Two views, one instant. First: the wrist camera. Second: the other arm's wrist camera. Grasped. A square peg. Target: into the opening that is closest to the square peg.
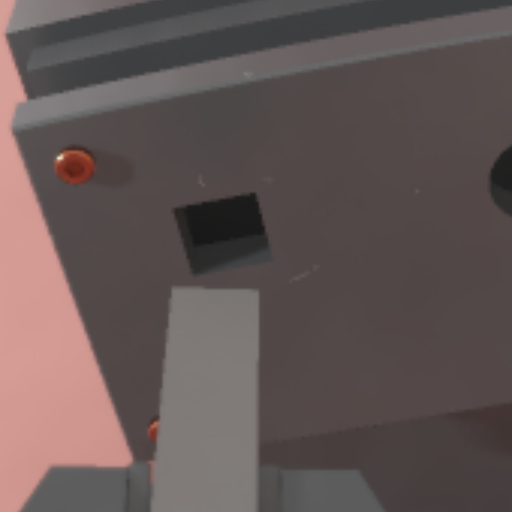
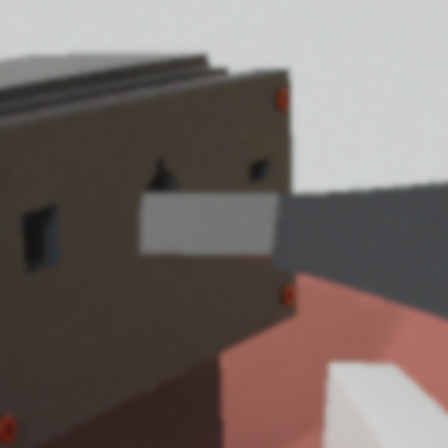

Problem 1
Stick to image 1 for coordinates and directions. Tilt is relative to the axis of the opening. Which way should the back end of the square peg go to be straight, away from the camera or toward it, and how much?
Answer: Away from the camera, 3 degrees.
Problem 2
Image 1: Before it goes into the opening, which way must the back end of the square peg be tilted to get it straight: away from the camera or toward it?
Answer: The back end must be tilted 3° away from the camera.
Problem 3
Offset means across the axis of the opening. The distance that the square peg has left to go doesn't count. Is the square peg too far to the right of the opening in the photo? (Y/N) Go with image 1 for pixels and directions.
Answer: N
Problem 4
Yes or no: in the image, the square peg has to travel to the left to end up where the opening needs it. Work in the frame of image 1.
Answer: No
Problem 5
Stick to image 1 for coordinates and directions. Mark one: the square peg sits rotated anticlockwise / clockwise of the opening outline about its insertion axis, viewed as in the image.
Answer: clockwise
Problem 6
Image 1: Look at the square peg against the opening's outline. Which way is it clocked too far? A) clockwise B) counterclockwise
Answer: A
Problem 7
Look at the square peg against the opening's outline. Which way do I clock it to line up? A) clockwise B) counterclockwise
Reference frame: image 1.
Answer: B
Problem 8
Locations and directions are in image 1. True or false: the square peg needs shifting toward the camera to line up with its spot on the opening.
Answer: False
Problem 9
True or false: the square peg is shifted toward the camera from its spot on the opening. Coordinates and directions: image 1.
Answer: True
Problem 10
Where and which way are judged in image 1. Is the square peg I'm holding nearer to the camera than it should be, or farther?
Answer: It's nearer than it should be.
